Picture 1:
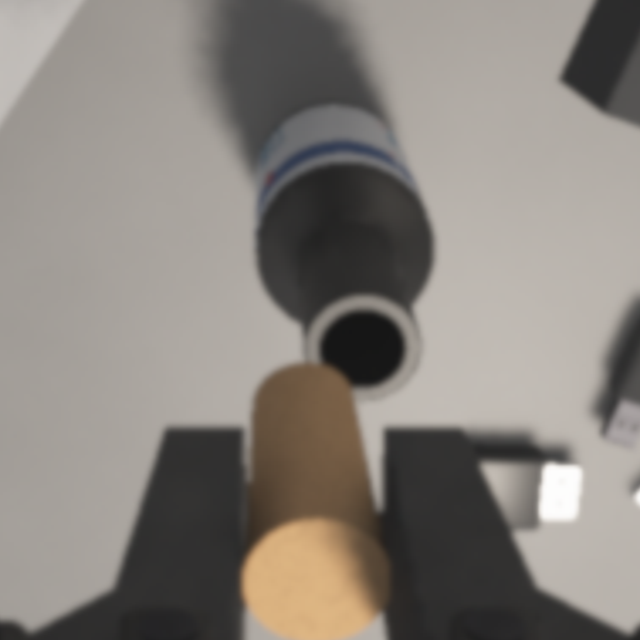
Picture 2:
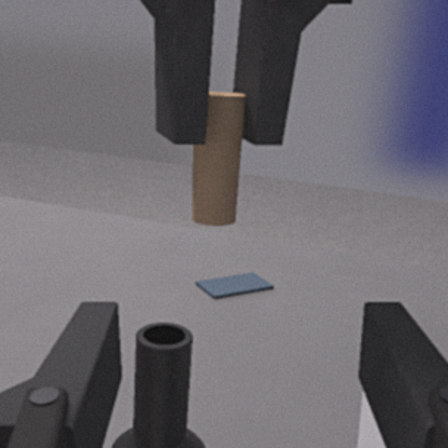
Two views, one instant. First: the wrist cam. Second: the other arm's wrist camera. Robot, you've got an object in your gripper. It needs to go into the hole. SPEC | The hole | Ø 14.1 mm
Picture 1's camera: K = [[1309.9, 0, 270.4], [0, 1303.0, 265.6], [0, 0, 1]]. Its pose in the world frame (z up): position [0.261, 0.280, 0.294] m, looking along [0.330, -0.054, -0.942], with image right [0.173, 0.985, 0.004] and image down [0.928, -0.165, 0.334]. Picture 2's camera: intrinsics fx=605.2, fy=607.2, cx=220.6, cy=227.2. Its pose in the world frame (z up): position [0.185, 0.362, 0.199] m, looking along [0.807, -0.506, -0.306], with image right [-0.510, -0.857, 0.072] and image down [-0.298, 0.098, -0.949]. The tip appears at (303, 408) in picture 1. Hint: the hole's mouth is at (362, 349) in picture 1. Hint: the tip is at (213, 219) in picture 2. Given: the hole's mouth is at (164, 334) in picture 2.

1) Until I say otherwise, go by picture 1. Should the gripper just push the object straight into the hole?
Not yet. Tilt the object's rear end 2° towards the camera, pivoting on its tip. Move the object 0.009 m right and 0.011 m away from the camera. Then slide it straight in.
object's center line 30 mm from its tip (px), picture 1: (314, 543)
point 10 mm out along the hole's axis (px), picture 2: (165, 307)
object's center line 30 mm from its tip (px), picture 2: (218, 118)
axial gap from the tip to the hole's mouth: 0.042 m
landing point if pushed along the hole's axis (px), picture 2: (204, 345)
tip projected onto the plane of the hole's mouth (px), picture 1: (296, 291)
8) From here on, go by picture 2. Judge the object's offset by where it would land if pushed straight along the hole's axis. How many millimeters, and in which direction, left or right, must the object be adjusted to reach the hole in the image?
13 mm, left
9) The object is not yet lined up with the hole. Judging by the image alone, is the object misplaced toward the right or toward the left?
Toward the right
